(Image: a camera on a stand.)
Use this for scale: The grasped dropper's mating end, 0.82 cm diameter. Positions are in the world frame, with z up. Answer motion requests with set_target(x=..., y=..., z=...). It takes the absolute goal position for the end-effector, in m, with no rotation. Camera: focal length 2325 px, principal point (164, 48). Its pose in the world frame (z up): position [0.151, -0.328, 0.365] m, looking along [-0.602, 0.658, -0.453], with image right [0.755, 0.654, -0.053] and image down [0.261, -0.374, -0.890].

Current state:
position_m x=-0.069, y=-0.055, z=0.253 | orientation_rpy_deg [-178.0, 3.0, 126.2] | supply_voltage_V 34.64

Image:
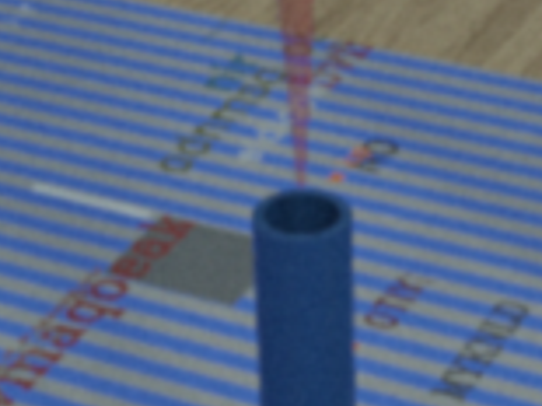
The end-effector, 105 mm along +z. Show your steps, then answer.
Now at x=-0.069, y=-0.055, z=0.253
Move by x=0.000, y=0.000, z=0.105
x: -0.069 + 0.000 = -0.069
y: -0.055 + 0.000 = -0.055
z: 0.253 + 0.105 = 0.358
Answer: set_target(x=-0.069, y=-0.055, z=0.358)
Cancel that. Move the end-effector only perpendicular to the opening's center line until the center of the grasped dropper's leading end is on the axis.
set_target(x=-0.072, y=-0.051, z=0.253)
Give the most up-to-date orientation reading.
[-178.0, 3.0, 126.2]
